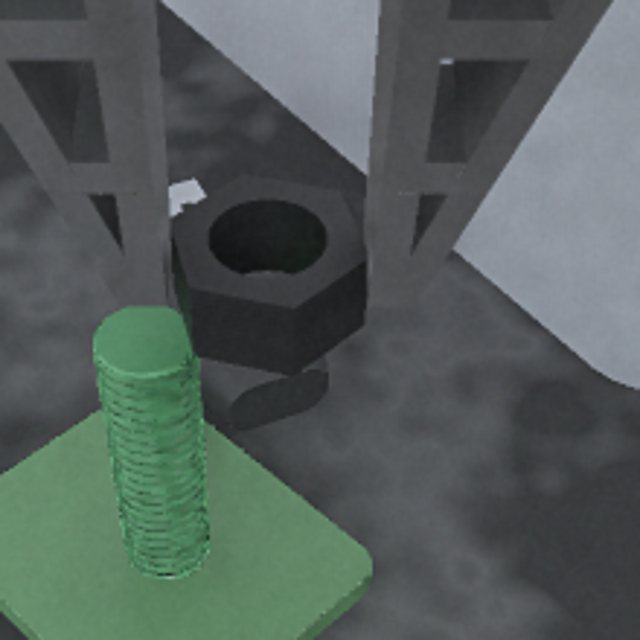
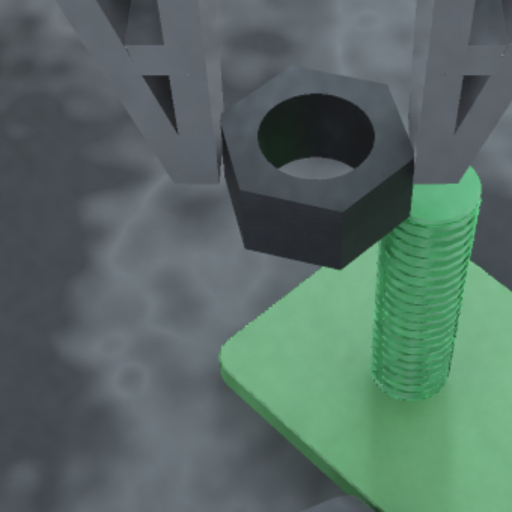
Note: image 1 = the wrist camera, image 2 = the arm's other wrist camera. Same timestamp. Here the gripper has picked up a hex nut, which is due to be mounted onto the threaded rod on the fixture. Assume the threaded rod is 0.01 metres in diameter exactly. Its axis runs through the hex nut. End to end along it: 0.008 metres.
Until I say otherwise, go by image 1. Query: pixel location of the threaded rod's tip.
[144, 338]

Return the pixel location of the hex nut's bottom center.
[267, 309]

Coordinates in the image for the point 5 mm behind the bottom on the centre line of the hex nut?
[267, 268]

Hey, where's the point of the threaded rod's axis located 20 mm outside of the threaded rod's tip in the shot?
[124, 157]

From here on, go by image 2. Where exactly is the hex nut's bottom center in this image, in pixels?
[316, 198]

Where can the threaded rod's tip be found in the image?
[432, 185]

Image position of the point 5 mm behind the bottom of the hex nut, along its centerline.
[316, 162]

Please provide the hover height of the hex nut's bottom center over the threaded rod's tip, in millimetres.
1.1

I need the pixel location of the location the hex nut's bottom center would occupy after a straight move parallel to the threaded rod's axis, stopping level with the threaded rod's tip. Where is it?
[316, 205]

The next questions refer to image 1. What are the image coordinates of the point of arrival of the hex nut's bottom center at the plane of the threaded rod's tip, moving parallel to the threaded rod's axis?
[267, 317]

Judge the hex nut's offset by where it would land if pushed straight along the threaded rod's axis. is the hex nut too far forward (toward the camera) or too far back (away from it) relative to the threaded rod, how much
too far back, 1.9 mm

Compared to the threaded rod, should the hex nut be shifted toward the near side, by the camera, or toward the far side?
Toward the near side, 1.9 mm.

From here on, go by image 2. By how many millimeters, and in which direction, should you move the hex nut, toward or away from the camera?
3.5 mm away from the camera

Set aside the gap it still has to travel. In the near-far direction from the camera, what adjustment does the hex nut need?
Move it farther from the camera.
